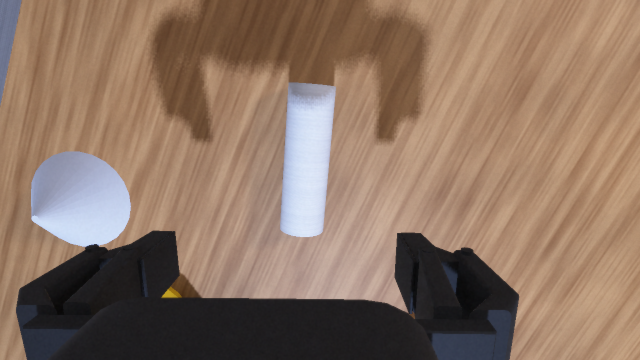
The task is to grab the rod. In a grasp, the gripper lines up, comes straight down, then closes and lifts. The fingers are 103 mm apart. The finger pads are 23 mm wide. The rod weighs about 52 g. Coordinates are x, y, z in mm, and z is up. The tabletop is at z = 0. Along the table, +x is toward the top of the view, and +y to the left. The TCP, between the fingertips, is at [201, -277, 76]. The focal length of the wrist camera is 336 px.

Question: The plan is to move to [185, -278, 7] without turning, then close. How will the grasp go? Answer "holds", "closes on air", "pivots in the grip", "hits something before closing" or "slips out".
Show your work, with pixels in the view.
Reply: Open fingertips: [224, 230] and [375, 231]
Their height above the table: 7 mm
Way in: clear.
The fingers overlap it by 21 mm from their tips.
Width at the pads: 28 mm
Once gripped, the pads press on it head-on.
Weight: about 52 g
Center of mass: [306, 160], 44 mm horizontally from the middle of where it's gripped
The pads can hold that.
Answer: holds

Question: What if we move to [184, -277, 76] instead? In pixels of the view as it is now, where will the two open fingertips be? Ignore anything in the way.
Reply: [181, 285] and [393, 287]

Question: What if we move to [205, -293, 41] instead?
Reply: [231, 220] and [412, 221]
